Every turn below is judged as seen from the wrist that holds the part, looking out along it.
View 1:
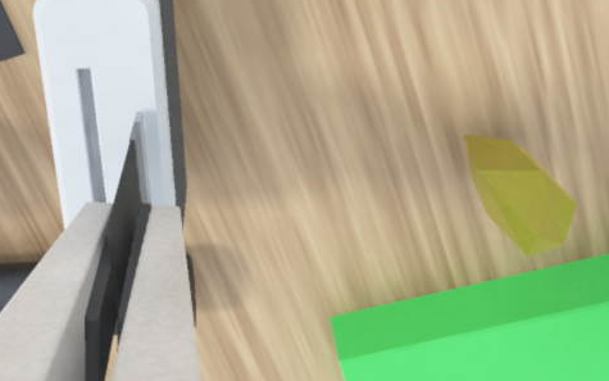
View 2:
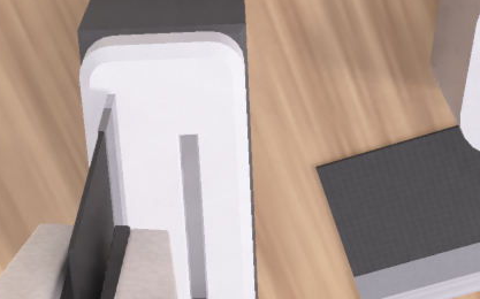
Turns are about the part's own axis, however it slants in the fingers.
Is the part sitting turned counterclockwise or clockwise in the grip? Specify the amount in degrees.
Counterclockwise, 6°
